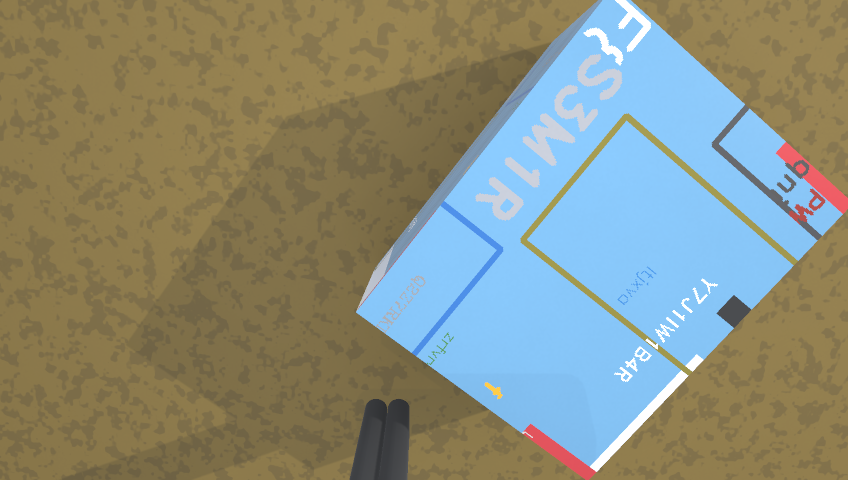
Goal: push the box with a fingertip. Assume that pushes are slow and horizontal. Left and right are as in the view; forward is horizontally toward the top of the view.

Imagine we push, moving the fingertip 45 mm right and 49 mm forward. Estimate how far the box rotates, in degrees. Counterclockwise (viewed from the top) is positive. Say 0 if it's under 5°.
0

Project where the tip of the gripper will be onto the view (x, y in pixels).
(540, 262)
